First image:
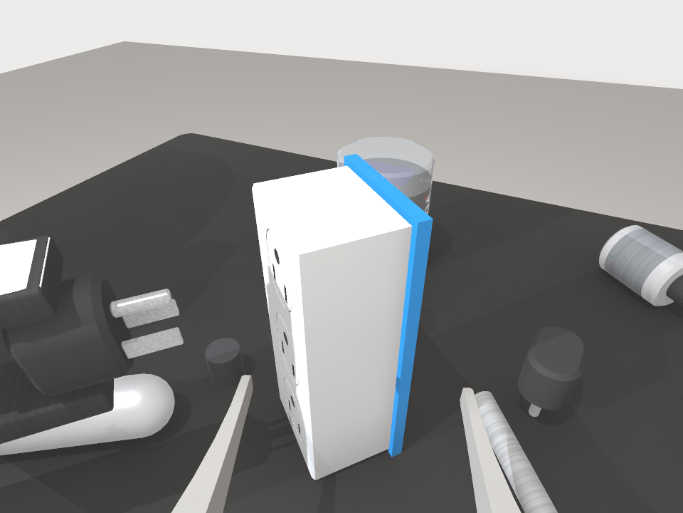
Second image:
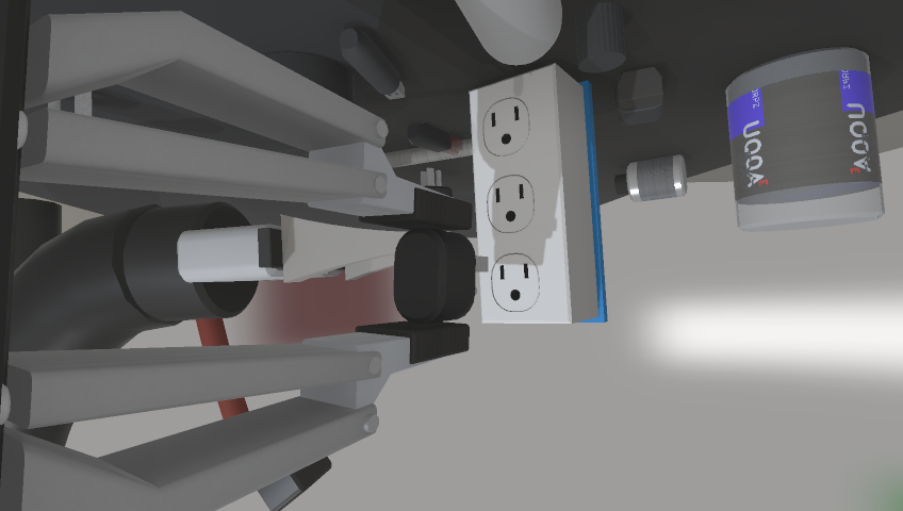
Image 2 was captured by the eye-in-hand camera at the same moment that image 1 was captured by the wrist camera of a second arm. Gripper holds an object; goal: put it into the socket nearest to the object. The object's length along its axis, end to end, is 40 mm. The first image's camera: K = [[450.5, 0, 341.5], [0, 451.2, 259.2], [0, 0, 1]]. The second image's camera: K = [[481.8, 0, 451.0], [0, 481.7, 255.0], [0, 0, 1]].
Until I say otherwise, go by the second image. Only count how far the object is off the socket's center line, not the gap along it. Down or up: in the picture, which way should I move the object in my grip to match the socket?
down
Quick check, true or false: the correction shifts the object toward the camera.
True
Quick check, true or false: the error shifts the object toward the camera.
False
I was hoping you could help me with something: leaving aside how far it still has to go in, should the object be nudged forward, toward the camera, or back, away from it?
forward
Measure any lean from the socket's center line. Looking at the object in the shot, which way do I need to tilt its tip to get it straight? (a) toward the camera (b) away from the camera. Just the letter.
a
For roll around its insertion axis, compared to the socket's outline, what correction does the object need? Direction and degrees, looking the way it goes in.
Counterclockwise 4.1°
